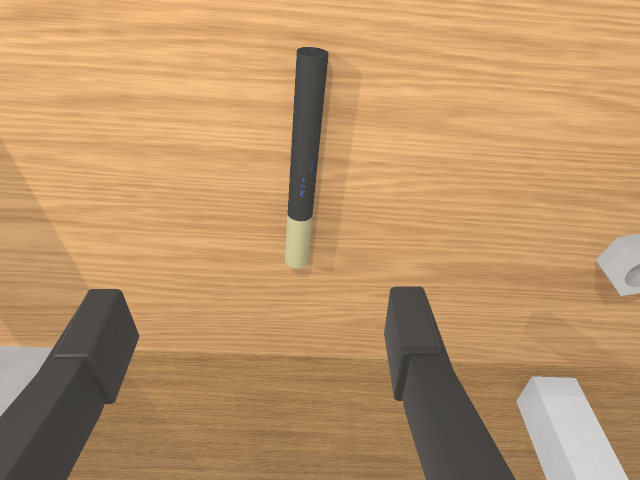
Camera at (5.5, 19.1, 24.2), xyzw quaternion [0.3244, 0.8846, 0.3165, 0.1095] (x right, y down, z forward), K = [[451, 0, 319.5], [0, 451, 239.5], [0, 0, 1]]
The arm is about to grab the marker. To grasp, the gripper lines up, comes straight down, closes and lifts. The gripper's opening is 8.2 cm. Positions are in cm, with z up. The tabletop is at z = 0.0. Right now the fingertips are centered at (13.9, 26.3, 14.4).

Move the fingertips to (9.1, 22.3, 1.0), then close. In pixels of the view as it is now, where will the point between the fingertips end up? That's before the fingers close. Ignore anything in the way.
(298, 6)

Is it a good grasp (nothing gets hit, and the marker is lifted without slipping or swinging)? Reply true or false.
false

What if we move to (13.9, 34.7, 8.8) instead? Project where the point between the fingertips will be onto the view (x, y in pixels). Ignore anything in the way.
(385, 313)

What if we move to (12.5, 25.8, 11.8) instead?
(286, 231)
